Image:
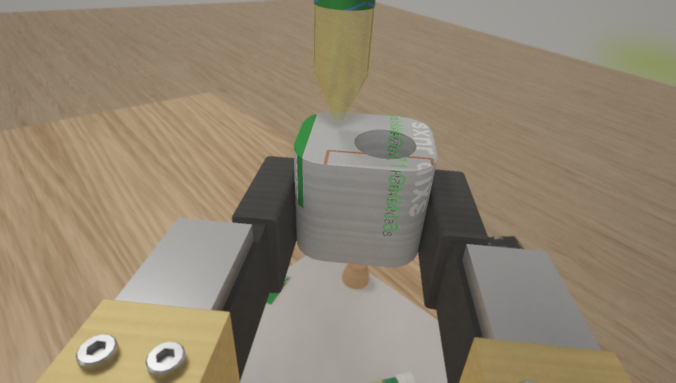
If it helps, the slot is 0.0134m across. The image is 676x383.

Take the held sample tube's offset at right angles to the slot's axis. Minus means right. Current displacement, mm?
11 mm

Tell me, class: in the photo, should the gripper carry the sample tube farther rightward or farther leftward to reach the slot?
It should carry it farther rightward.

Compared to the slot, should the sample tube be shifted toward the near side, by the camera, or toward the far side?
Toward the near side, 5 mm.

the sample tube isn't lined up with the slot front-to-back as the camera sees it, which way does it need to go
forward, toward the camera
